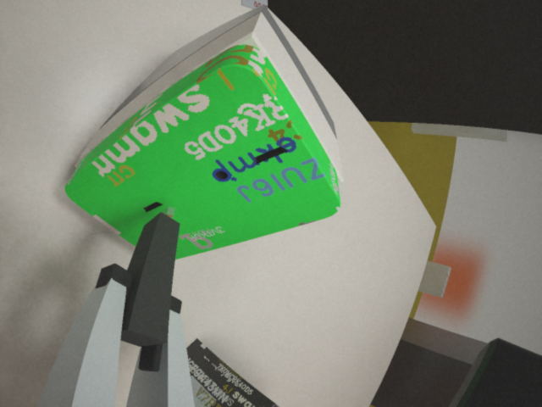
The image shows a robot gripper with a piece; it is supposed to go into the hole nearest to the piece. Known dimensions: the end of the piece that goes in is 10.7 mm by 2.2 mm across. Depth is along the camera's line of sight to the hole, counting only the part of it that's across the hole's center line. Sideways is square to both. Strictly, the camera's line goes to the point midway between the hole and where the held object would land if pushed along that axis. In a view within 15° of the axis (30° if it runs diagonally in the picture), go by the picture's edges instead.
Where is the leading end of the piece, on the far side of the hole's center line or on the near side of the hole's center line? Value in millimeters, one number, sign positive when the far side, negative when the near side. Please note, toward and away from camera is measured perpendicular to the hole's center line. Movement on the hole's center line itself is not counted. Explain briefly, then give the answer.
Tip at (165, 212), hole at (152, 206)
Gap along the axis ≈ 6.0 mm
Pushed straight in, it lands at (169, 200)
Its miss has a component of 12.5 px to the near side
Scale that way ≈ 1.47 px/mm
Offset = 12.5 / 1.47 = 8.5 mm
Answer: -8.5
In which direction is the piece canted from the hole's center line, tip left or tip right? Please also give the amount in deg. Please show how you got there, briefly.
Tip at (165, 212)
30 mm back along its center line: (145, 287)
If it were straight, that would be at (141, 288)
The difference has a component of 2.9 px right
At about 3.17 px/mm, that's 2.9 / 3.17 = 0.9 mm
Its back end leans asin(0.9 / 30) = 2° that way, so its tip points left
Answer: Left, 2°
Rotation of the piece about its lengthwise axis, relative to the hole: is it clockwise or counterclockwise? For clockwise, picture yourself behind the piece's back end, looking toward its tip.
Counterclockwise
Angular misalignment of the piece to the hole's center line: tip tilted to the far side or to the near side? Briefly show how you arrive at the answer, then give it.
Tip at (165, 212)
30 mm back along its center line: (145, 287)
If it were straight, that would be at (141, 288)
The difference has a component of 1.7 px to the near side
At about 0.98 px/mm, that's 1.7 / 0.98 = 1.7 mm
Its back end leans asin(1.7 / 30) = 3° that way, so its tip points to the far side
Answer: Far side
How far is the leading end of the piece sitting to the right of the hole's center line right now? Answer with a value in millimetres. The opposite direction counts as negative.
5.5
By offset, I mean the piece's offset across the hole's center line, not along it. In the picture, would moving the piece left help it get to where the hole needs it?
Yes
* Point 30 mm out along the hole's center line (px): (128, 274)
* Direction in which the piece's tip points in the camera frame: [0.00, -0.75, 0.66]
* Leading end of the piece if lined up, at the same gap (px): (147, 218)
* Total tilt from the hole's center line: 4°
